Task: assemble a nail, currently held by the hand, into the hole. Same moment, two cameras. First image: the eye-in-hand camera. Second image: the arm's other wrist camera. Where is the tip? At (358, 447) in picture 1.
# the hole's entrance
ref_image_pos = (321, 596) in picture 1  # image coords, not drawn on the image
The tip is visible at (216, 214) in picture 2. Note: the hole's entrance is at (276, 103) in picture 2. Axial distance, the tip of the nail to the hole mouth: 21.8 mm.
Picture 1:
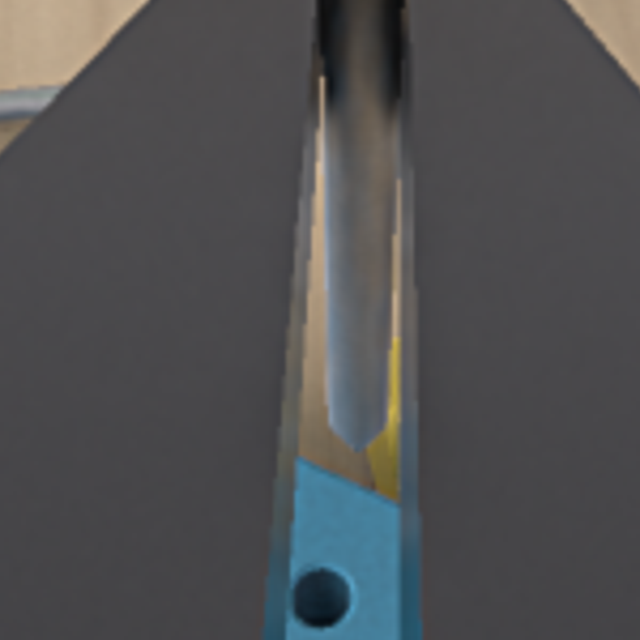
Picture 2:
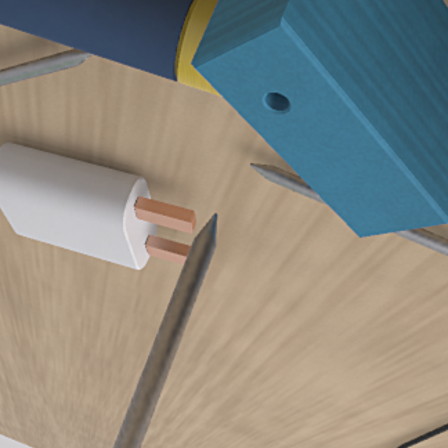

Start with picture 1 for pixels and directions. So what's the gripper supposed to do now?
Tilt the nail's rear end 3.7° away from the viewer, pivoting on its tip. Move the nail 2.1 mm to the left and 0.8 mm toward the viewer. Then guide it straight in.
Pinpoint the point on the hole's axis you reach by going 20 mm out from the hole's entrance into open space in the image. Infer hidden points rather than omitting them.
(323, 472)
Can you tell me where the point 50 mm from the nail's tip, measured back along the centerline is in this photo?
(362, 29)
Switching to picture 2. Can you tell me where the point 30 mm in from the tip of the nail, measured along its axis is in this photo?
(150, 385)
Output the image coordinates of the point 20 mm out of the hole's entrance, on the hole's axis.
(233, 208)
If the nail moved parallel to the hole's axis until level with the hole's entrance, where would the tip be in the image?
(263, 99)
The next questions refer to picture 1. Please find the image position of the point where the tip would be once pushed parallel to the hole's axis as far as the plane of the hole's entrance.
(352, 584)
